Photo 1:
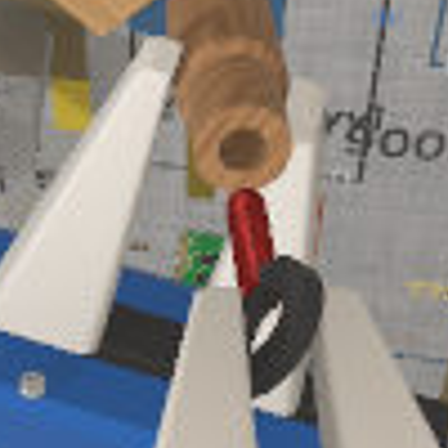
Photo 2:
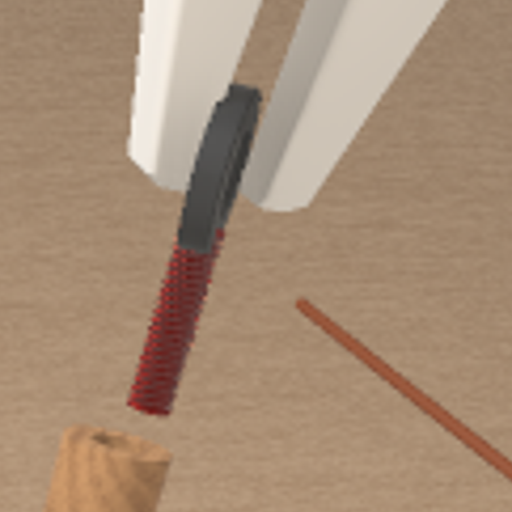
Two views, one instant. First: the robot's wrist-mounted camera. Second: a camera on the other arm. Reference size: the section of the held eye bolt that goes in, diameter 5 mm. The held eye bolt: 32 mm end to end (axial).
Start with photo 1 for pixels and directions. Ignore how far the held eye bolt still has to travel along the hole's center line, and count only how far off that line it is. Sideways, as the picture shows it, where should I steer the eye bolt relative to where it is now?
Further right

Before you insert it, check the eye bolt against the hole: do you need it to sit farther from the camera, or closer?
Closer

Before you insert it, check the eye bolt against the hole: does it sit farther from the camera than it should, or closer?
Farther

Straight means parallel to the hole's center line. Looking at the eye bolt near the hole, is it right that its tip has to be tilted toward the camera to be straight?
No

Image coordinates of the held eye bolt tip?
(245, 203)

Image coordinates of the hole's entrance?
(243, 149)

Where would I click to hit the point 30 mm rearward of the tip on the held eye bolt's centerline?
(272, 361)

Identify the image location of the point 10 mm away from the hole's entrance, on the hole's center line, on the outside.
(250, 191)

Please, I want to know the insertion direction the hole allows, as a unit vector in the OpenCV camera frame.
[0.03, -0.62, 0.79]

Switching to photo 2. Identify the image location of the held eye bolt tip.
(148, 409)

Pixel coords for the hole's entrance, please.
(117, 443)

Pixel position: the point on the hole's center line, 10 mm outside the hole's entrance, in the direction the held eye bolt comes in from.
(142, 354)

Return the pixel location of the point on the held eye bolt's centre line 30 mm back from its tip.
(238, 110)

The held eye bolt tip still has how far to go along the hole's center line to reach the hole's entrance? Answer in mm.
5.2 mm

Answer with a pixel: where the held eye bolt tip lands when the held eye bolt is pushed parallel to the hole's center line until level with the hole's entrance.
(135, 456)

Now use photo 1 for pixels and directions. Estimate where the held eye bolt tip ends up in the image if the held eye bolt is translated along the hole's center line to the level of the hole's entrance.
(241, 182)

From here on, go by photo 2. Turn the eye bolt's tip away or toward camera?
toward

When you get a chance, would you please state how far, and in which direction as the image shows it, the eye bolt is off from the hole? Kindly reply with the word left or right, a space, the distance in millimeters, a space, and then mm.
right 2.2 mm

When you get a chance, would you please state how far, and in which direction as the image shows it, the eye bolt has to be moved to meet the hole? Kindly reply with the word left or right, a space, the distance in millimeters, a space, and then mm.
left 2.2 mm
